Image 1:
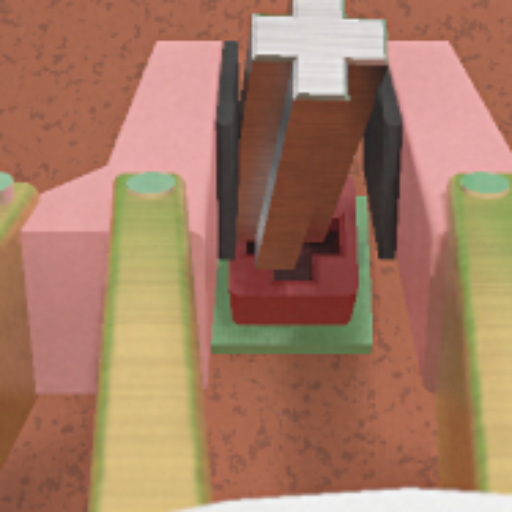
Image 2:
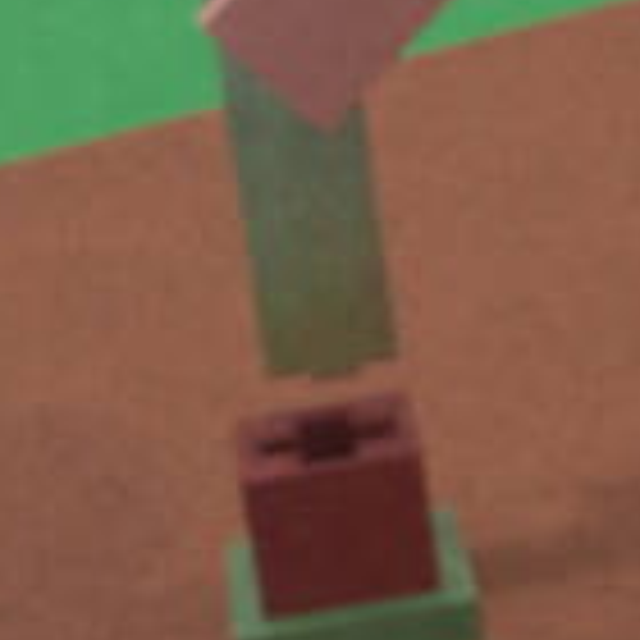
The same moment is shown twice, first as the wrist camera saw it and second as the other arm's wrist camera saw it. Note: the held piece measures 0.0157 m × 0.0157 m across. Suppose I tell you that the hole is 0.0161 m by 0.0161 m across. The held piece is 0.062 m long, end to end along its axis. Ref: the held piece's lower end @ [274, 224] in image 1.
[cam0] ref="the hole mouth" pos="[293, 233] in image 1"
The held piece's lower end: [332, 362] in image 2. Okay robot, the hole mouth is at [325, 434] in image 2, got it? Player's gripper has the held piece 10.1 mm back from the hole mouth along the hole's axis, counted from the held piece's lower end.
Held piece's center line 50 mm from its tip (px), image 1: [308, 84]
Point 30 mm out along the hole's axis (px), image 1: [297, 162]
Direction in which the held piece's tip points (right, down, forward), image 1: [-0.08, 0.42, 0.90]
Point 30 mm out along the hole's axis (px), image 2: [286, 198]
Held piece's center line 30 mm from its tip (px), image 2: [294, 114]
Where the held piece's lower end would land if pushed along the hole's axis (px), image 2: [344, 441]
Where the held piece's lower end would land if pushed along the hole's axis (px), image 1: [273, 245]
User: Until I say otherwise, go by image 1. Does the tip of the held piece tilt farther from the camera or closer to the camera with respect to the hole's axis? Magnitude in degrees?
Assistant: Farther, 0.4°
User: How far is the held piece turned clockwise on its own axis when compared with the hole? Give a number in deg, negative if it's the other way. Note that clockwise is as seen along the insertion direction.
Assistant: 0.0
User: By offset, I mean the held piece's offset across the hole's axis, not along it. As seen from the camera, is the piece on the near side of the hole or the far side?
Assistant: near
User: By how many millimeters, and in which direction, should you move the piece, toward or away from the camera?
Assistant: 2.3 mm away from the camera
